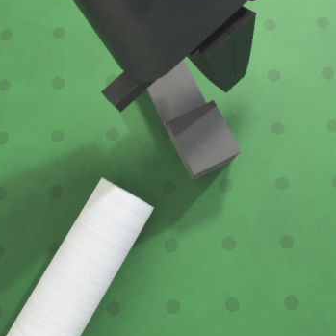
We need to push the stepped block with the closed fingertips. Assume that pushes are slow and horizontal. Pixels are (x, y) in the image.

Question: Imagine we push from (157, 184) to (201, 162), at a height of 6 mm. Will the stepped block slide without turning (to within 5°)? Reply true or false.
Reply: false
